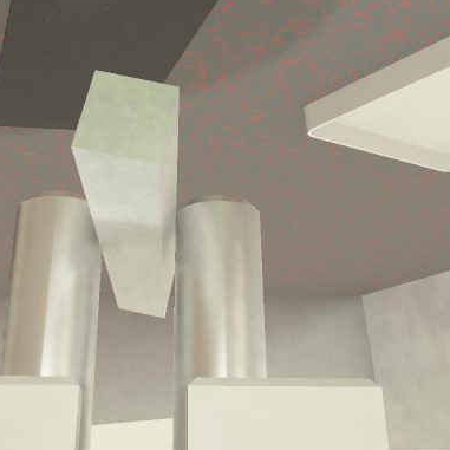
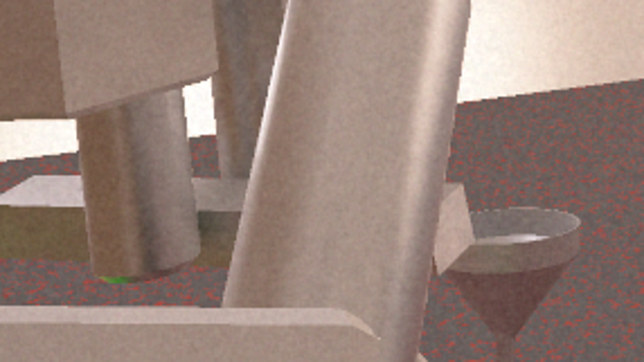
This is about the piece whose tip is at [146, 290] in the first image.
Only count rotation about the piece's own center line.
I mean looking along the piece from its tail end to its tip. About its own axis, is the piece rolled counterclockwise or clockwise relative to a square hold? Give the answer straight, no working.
clockwise
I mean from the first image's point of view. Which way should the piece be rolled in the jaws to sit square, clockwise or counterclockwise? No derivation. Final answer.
counterclockwise
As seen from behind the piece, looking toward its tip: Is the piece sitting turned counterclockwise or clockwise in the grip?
clockwise
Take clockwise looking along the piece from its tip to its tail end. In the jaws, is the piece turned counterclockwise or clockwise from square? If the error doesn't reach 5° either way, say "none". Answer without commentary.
counterclockwise
